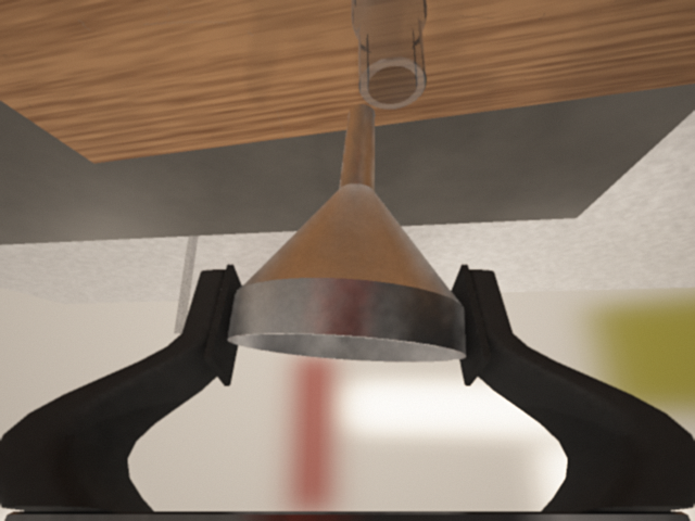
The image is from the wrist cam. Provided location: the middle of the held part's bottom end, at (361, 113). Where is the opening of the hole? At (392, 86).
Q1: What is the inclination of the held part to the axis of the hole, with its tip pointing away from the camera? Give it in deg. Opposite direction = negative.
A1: 1
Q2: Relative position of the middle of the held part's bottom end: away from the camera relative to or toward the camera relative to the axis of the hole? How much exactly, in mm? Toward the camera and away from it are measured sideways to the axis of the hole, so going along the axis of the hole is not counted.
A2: Away, 2 mm
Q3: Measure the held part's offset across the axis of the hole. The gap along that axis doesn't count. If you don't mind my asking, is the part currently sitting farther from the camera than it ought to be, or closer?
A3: farther
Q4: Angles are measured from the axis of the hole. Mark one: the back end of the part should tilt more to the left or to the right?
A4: right
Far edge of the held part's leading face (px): (362, 122)
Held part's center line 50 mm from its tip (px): (351, 272)
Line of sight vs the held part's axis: 49°
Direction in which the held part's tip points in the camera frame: [0.07, -0.94, 0.33]
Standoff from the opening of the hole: 8 mm
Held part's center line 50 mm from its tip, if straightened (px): (364, 273)
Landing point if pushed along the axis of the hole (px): (361, 92)
